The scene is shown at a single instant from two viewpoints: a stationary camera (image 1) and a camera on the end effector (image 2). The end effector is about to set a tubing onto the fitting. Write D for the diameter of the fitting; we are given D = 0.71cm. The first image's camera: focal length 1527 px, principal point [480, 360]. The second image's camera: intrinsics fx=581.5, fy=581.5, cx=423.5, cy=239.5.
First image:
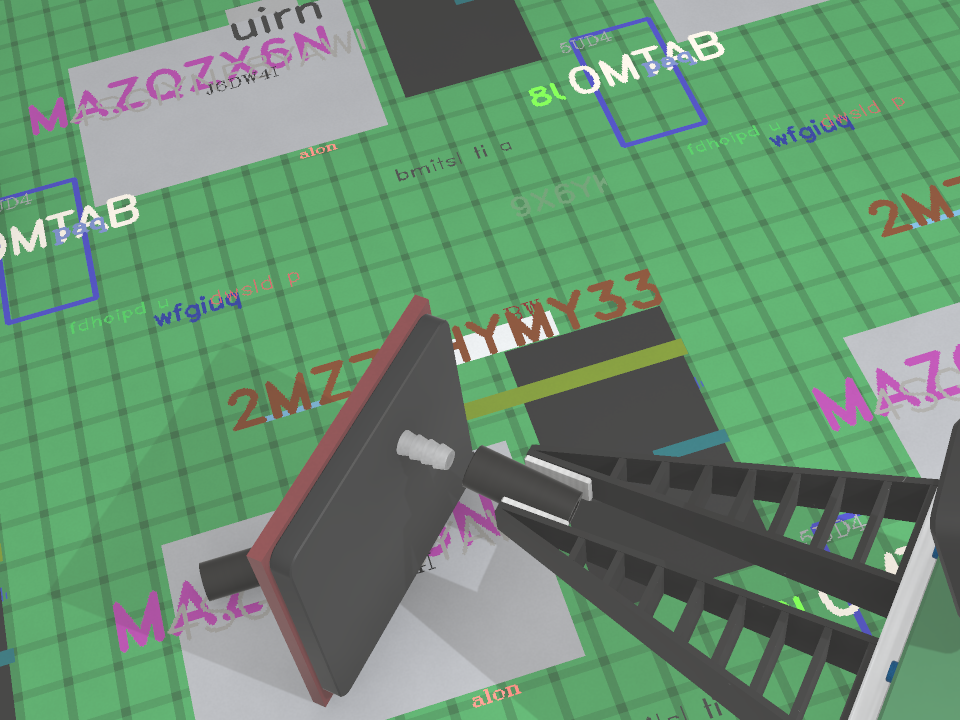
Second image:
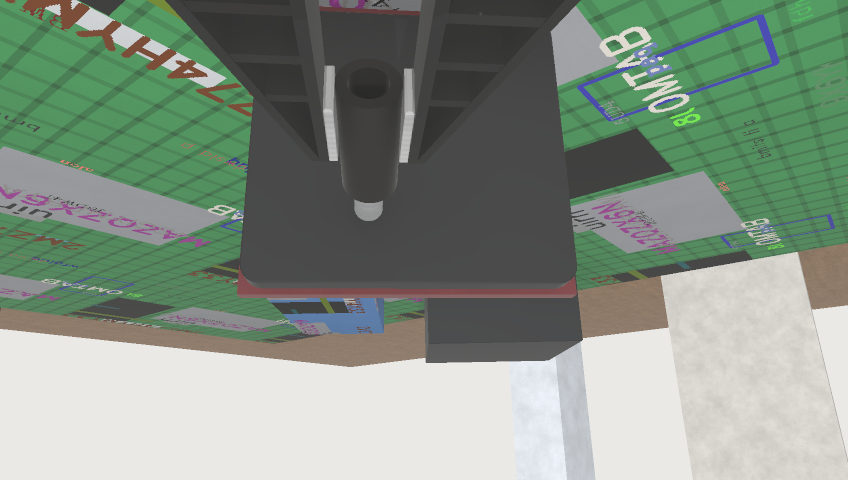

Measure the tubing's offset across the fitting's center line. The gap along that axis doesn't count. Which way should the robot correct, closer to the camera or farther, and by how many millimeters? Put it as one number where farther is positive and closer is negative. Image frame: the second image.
+2.1 mm

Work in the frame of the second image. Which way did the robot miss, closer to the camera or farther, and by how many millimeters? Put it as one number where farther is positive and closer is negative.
-2.1 mm

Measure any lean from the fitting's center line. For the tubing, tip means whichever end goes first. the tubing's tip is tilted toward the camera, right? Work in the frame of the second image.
yes
